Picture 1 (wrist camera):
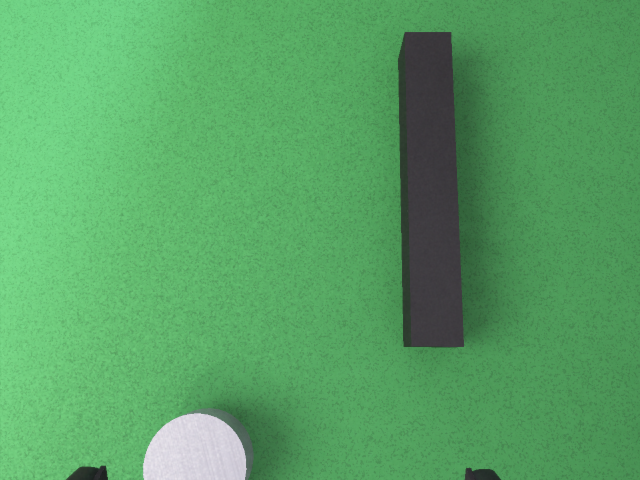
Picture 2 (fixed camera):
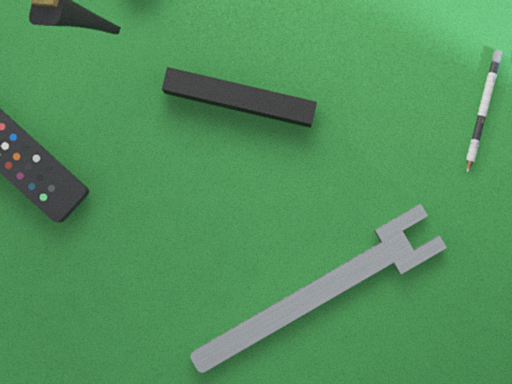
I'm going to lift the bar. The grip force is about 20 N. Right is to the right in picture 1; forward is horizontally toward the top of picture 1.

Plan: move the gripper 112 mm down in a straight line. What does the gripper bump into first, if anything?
The steel cylinder
